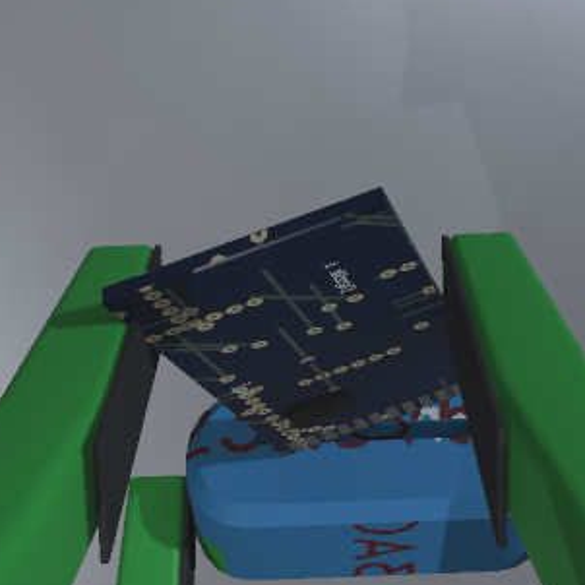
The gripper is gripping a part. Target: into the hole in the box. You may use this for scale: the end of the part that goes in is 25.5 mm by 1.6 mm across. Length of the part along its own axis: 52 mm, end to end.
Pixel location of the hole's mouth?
(366, 431)
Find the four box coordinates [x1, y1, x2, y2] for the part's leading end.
[283, 371, 489, 456]
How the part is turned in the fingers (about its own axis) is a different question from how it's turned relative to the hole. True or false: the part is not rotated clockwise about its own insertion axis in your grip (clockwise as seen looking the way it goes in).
True
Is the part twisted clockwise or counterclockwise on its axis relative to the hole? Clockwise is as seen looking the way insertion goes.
Counterclockwise
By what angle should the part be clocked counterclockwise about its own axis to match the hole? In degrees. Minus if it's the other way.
-10.5
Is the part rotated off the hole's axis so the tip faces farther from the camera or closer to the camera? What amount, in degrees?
Farther, 13.8°
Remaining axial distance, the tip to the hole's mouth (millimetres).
4 mm
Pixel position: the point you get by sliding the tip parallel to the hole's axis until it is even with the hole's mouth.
(384, 432)
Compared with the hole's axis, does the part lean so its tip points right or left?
Right
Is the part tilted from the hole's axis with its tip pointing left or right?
Right
